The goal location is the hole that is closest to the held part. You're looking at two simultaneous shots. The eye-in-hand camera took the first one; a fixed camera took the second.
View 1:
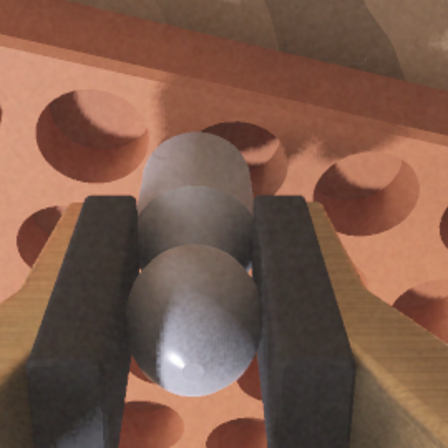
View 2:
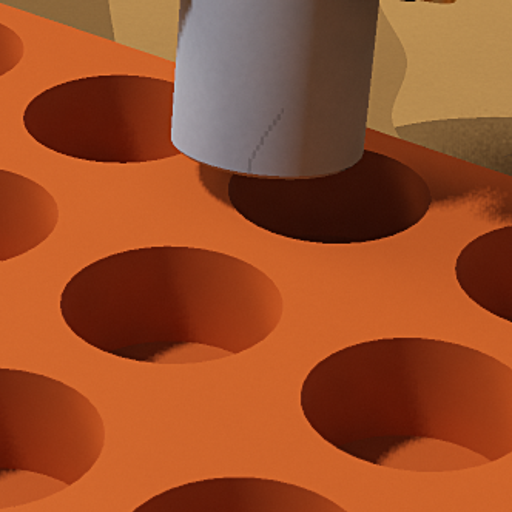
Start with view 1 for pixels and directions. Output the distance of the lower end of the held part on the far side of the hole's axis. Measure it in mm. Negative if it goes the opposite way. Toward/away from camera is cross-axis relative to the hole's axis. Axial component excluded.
-0.4
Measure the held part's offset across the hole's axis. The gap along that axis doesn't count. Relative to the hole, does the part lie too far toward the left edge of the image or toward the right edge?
It lies too far toward the left edge.
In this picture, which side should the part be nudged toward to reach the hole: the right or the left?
It should be nudged toward the right.
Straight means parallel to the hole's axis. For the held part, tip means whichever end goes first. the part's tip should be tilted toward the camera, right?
yes
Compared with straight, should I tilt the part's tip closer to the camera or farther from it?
Closer to the camera.
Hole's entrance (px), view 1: (233, 167)
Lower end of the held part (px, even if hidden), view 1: (196, 180)
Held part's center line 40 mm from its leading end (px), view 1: (193, 340)
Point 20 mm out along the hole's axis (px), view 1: (239, 243)
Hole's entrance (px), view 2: (329, 192)
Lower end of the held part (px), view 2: (266, 147)
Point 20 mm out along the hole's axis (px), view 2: (339, 15)
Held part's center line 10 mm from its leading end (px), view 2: (274, 54)
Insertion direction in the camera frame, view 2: [-0.04, 0.82, 0.57]
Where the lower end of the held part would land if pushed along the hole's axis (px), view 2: (265, 179)
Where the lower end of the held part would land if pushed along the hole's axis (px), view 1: (196, 167)
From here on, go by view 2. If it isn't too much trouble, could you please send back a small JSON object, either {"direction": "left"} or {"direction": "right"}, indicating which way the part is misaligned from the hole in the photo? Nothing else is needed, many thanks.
{"direction": "left"}
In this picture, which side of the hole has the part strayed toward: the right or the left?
It has strayed toward the left.
